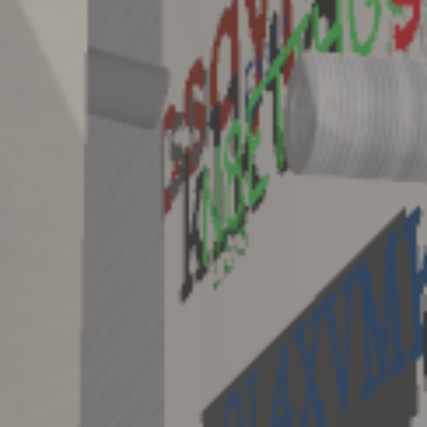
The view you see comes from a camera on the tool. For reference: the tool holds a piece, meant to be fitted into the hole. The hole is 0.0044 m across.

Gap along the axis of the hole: 8.6 mm
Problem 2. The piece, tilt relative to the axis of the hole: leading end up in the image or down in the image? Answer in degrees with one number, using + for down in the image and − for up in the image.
11
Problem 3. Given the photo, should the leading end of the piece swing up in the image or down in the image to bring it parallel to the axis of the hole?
Up
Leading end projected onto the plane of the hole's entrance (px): [301, 110]
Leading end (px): [160, 99]
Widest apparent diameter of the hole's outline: 72 px
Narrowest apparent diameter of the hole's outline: 19 px
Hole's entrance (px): [300, 112]
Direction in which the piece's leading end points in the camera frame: [0.92, 0.27, 0.29]
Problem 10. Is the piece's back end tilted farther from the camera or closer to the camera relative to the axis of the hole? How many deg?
2° farther
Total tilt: 11°
